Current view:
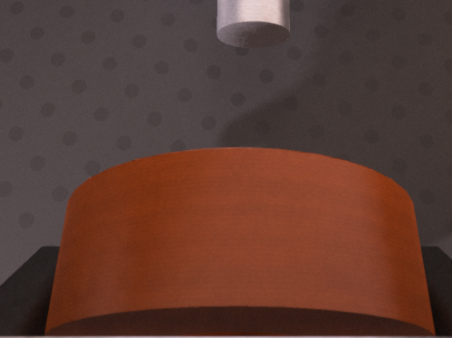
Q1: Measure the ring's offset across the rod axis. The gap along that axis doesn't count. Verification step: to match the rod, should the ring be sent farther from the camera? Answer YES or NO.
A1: YES
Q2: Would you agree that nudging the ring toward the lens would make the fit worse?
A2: Yes
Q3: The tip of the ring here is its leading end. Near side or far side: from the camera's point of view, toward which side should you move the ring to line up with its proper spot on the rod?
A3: Far side
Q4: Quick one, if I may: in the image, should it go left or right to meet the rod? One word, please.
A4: right
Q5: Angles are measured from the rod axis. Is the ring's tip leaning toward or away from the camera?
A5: It's leaning away from the camera.
